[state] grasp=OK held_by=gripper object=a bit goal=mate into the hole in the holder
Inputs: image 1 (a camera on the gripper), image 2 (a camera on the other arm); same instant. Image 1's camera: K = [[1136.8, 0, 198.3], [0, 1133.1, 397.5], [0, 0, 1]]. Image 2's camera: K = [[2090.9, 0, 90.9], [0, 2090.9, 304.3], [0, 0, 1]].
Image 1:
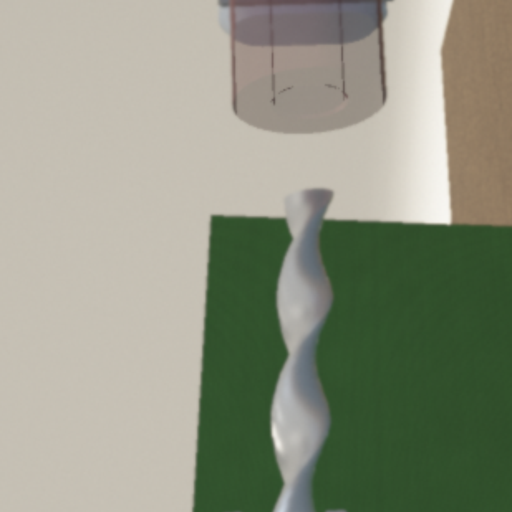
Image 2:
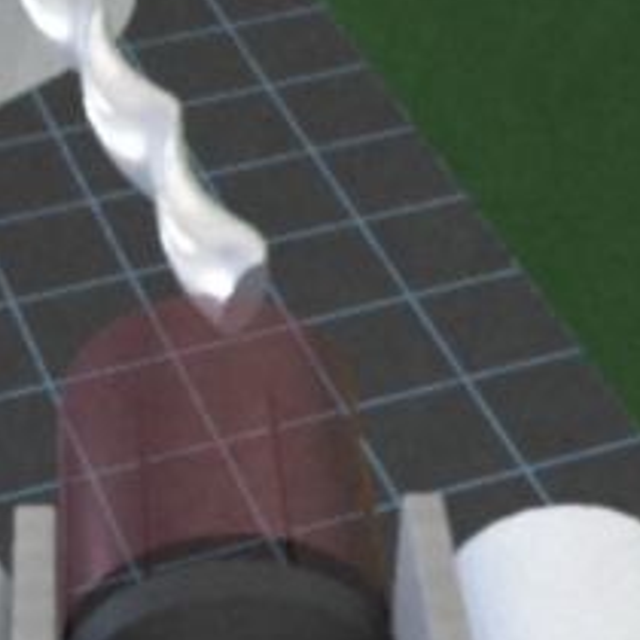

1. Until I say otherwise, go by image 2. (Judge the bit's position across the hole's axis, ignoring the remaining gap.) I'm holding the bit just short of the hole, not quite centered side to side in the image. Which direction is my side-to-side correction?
Leftward.
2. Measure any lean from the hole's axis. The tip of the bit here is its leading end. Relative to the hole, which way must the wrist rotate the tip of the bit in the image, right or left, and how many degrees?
Left, 17 degrees
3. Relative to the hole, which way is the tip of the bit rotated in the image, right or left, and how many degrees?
Right, 17 degrees
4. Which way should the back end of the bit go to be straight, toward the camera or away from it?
Away from the camera, by 7°.
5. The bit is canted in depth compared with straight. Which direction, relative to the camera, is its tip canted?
Away from the camera
